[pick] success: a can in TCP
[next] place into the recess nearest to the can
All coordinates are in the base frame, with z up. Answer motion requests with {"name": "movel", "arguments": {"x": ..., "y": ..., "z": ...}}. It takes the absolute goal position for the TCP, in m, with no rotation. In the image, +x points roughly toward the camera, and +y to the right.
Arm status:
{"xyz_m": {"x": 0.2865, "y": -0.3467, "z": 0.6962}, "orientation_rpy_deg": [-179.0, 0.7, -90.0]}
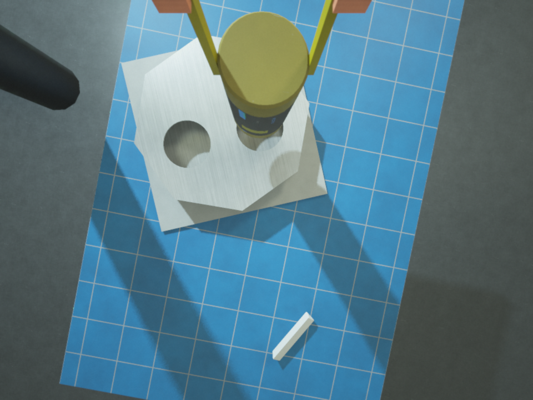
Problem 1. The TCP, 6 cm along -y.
{"name": "movel", "arguments": {"x": 0.2865, "y": -0.4067, "z": 0.6962}}
